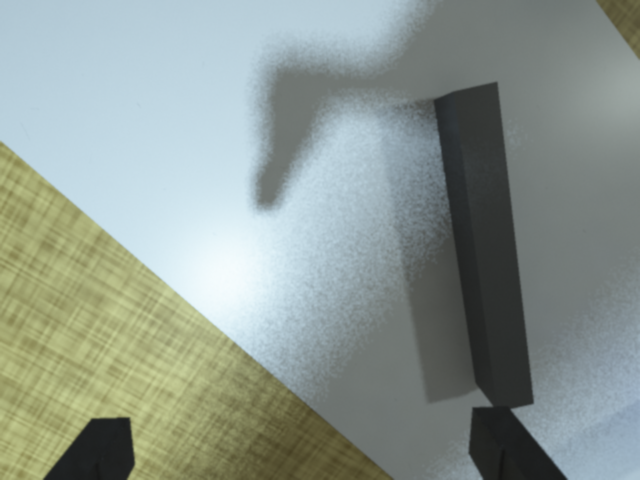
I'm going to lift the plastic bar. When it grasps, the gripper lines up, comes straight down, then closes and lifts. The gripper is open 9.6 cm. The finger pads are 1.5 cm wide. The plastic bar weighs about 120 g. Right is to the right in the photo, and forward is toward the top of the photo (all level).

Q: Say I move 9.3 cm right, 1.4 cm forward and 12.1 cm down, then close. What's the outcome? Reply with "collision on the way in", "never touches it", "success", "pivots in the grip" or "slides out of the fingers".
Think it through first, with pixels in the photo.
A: Open fingertips: [379, 269] and [540, 267]
Their height above the table: 1.7 cm
Way in: clear.
The fingers overlap it by 1.4 cm from their tips.
Width at the pads: 2.4 cm
Once gripped, the pads press on it about 5° from head-on.
Weight: about 120 g
Center of mass: [484, 254], 0.7 cm horizontally from the middle of where it's gripped
The pads can hold that.
Answer: success

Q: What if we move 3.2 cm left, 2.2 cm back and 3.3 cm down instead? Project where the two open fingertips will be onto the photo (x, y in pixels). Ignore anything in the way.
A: [87, 434] and [346, 426]

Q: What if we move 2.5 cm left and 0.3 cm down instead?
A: [47, 436] and [382, 426]

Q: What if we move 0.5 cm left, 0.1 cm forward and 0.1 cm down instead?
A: [115, 436] and [452, 425]
